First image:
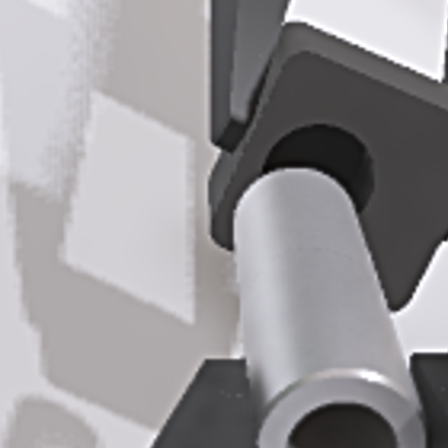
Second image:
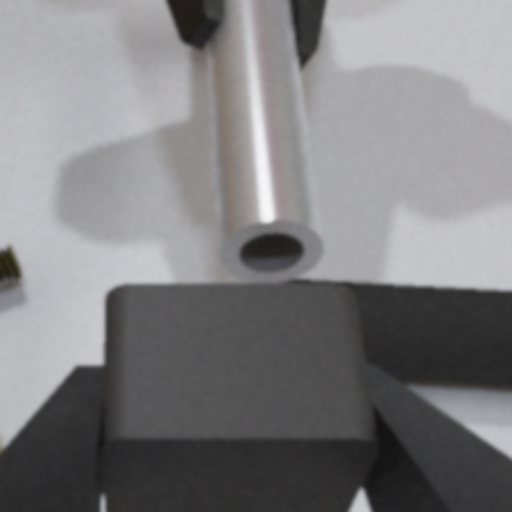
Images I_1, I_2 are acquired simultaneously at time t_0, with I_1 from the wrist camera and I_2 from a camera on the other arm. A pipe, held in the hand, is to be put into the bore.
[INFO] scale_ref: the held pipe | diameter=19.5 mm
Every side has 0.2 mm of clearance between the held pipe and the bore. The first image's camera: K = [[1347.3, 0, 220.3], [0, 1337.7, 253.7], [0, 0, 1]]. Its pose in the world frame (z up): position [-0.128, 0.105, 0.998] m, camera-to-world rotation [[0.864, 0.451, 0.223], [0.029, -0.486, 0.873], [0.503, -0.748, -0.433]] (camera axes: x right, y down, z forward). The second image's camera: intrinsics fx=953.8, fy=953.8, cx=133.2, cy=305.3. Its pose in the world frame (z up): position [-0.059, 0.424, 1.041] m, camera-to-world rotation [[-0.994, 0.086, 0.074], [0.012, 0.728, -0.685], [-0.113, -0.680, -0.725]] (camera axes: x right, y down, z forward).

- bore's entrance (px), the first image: (318, 179)
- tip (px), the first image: (294, 226)
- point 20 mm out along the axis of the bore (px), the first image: (328, 216)
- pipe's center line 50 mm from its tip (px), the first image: (322, 361)
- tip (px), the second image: (271, 253)
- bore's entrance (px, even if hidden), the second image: (254, 352)
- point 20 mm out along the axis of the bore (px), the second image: (247, 259)
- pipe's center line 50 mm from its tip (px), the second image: (253, 71)
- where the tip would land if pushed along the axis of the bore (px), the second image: (282, 360)
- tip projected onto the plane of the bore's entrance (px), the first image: (285, 181)
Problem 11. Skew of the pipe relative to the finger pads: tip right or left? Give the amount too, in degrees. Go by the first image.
right, 0.5 degrees
